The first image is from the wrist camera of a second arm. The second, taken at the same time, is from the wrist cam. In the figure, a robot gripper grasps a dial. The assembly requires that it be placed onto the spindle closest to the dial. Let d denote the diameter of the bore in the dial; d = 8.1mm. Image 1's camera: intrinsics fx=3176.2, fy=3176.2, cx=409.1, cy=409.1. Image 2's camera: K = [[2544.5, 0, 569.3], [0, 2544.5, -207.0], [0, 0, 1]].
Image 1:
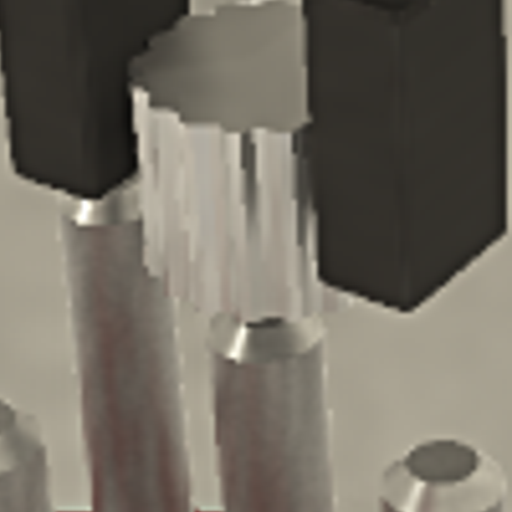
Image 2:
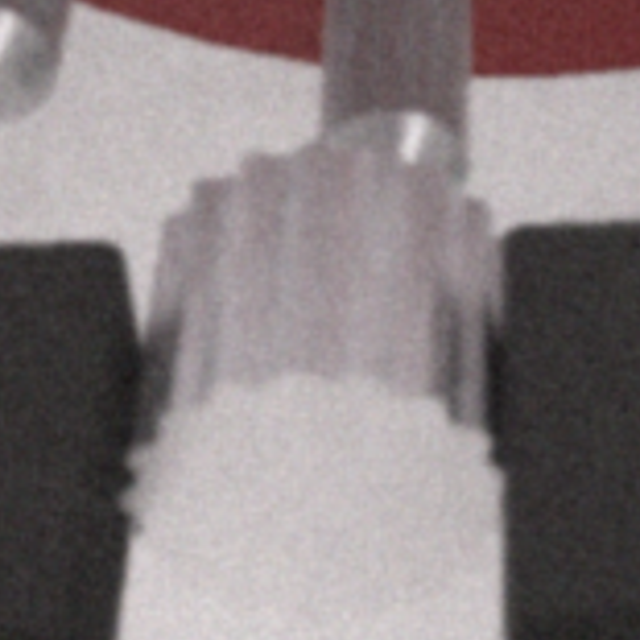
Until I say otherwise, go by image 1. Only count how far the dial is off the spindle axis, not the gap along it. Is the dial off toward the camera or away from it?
toward
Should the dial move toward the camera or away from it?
away
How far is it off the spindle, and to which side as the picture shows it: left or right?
1.2 mm to the right
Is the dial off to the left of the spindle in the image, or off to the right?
It's off to the right.
